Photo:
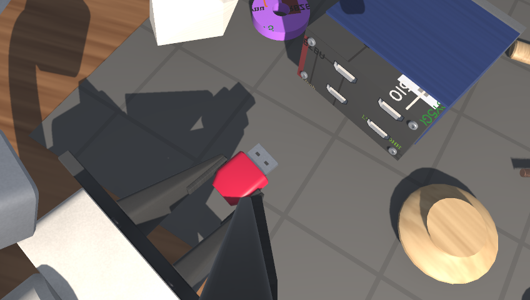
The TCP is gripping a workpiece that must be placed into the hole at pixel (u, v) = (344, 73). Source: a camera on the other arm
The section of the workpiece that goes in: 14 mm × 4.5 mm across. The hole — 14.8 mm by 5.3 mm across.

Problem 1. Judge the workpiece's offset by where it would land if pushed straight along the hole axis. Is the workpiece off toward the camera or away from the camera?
away from the camera
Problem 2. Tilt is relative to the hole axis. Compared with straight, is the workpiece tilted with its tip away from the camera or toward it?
It's tilted with its tip toward the camera.
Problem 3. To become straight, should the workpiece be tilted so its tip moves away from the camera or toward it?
It should be tilted so its tip moves away from the camera.
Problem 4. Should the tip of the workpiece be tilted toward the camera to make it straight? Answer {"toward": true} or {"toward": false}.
{"toward": false}
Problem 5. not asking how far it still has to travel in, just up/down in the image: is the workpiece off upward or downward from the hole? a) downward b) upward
a
